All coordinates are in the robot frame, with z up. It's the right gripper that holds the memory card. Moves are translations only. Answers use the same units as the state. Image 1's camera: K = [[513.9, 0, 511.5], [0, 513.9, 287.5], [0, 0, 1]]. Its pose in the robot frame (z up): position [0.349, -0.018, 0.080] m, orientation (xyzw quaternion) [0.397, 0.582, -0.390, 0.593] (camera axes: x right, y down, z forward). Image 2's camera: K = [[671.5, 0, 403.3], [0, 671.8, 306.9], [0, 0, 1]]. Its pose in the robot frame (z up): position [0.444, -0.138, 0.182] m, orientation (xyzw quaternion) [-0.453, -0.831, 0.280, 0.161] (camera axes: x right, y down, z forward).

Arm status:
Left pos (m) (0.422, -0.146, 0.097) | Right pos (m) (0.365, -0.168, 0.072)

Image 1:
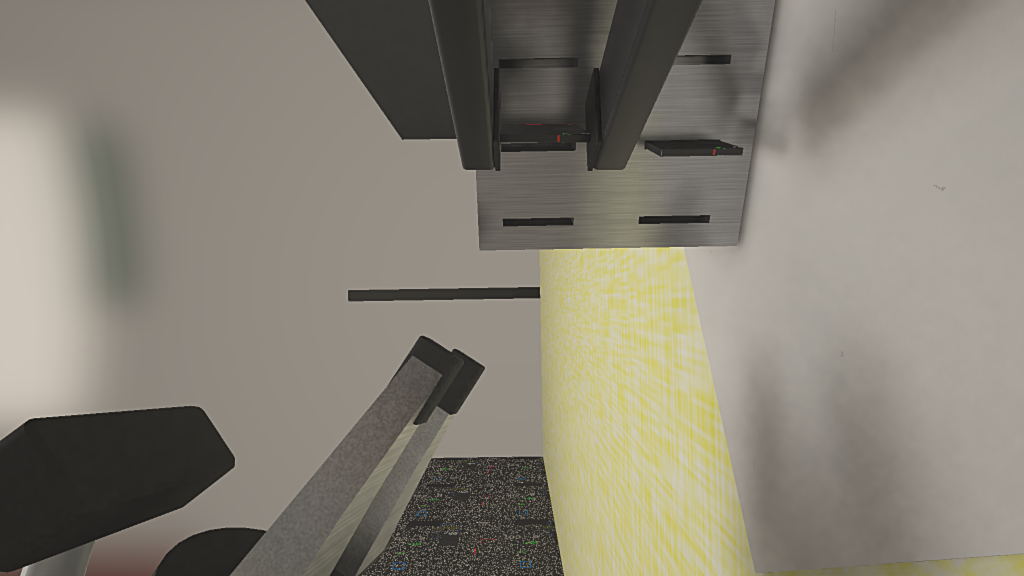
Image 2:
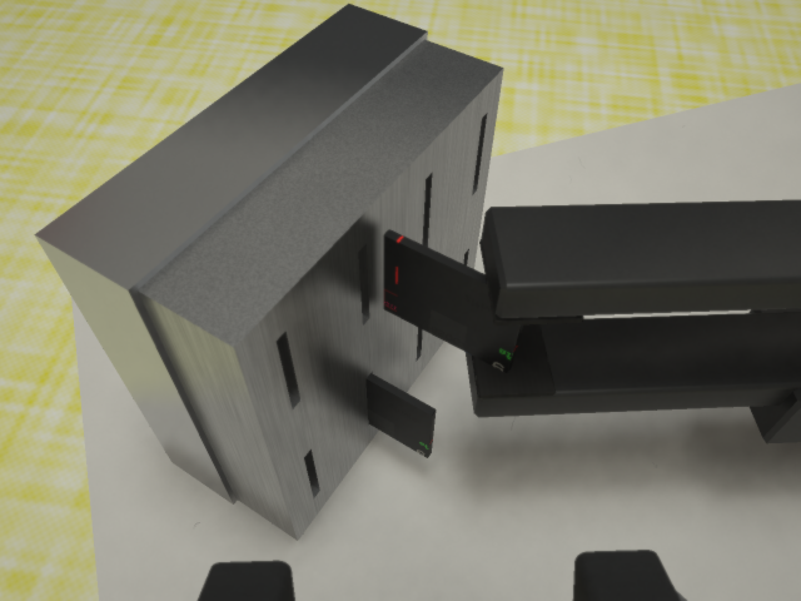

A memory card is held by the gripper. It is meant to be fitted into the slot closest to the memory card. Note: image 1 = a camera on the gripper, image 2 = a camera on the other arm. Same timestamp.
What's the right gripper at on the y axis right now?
-0.168
